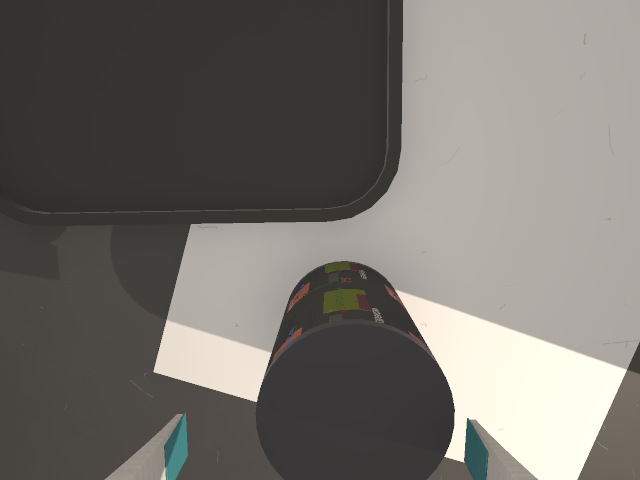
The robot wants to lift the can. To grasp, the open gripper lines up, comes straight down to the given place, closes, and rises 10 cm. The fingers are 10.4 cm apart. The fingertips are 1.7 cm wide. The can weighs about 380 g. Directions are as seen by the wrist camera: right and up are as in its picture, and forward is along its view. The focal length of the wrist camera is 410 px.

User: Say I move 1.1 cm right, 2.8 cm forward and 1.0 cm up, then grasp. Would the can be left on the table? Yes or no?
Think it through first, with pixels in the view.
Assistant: Open fingertips: (232, 381) and (467, 385)
Their height above the table: 8.1 cm
Way in: clear.
The fingers overlap it by 2.9 cm from their tips.
Width at the pads: 7.3 cm
Once gripped, the pads press on it head-on.
Weight: about 380 g
Center of mass: (347, 355), 0.2 cm horizontally from the middle of where it's gripped
The pads can hold that.
Answer: No
